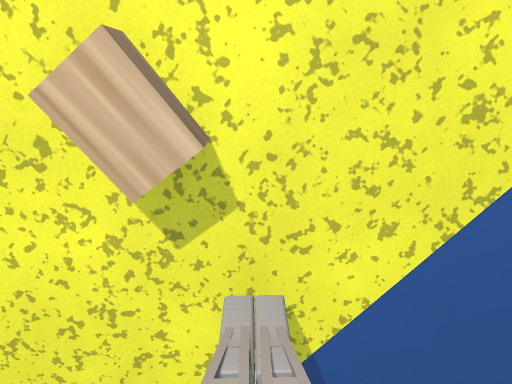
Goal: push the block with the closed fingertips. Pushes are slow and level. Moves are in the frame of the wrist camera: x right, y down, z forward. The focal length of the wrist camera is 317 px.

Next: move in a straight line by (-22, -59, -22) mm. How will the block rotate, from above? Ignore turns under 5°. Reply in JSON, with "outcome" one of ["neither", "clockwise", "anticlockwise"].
{"outcome": "anticlockwise"}
